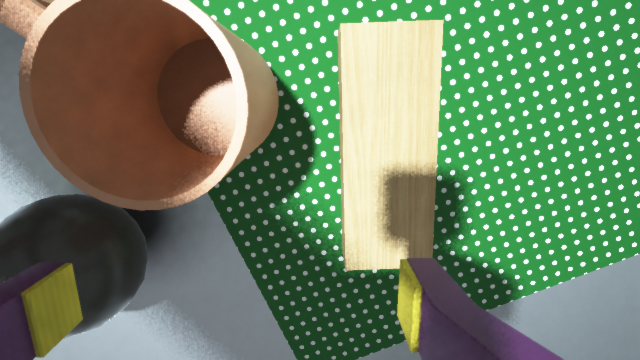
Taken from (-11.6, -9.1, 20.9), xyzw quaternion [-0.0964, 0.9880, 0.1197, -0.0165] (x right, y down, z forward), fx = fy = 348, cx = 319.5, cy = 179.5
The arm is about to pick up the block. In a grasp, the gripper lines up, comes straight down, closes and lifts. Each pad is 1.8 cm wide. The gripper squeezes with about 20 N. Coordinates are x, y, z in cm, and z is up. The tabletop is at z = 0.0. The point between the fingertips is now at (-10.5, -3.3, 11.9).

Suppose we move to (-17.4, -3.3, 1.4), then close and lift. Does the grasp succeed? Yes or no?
Yes

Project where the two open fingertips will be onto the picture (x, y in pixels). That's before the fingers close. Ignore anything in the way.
(316, 213) and (471, 212)

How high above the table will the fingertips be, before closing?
1.4 cm

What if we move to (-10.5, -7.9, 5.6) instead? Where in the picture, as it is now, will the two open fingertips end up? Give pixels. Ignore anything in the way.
(179, 118) and (391, 116)

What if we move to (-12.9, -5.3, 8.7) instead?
(206, 207) and (455, 205)
